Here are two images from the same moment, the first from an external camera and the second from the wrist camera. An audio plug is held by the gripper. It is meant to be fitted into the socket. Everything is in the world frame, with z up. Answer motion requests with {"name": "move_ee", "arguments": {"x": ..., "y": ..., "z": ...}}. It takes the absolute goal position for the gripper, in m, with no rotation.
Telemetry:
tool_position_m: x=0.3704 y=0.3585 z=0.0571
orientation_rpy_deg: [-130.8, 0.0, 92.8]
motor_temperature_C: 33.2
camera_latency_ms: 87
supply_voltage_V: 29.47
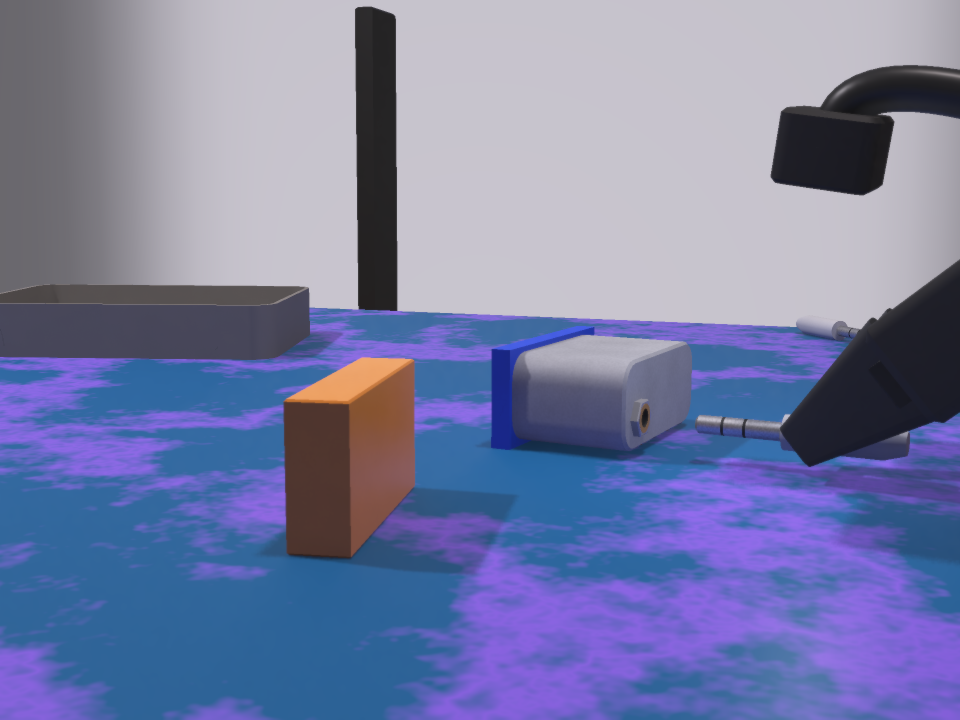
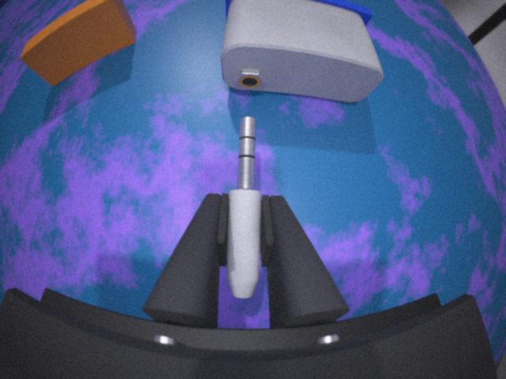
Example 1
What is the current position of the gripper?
x=0.3704 y=0.3585 z=0.0571
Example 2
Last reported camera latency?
87 ms
